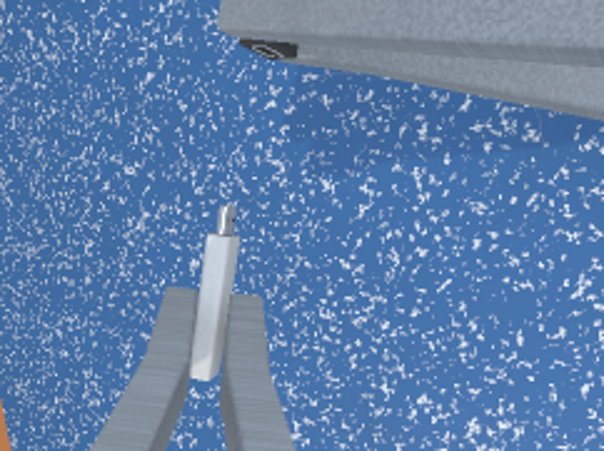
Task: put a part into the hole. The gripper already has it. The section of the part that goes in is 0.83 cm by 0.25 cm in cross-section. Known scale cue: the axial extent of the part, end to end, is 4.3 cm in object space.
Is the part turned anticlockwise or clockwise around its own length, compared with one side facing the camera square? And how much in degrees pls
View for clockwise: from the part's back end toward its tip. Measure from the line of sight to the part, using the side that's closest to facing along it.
Unclear from this view: probably between 11° anticlockwise and 45° anticlockwise. A closer look or another angle would help.
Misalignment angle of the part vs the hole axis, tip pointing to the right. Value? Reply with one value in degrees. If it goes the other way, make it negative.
1
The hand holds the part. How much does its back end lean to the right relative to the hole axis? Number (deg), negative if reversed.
-1
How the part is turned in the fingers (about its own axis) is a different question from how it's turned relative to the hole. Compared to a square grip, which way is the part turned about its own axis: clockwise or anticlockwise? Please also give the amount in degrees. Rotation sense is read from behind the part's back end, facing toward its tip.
Hard to tell from this view: somewhere between 6° clockwise and 28° anticlockwise. I'd look again from closer, or from another side.
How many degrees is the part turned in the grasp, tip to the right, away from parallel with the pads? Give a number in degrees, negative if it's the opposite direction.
2
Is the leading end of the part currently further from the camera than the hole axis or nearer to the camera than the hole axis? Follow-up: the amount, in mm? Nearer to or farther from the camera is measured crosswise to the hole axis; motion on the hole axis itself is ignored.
Unclear from this view: somewhere between 12.0 mm nearer and 2.0 mm nearer. A closer look or another angle would help.
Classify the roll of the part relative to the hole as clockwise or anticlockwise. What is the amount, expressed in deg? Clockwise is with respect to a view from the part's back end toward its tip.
Can't tell exactly from this view: probably between 39° clockwise and 4° clockwise. A closer look or another angle would help.
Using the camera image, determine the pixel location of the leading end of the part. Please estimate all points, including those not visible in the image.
(228, 205)
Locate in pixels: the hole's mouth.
(268, 51)
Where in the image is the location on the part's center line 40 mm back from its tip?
(206, 362)
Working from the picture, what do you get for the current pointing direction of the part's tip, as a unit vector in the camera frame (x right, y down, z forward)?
[0.13, -0.96, -0.26]
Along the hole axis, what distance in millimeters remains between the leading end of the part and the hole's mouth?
36.5 mm
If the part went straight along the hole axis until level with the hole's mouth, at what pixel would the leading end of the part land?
(248, 45)
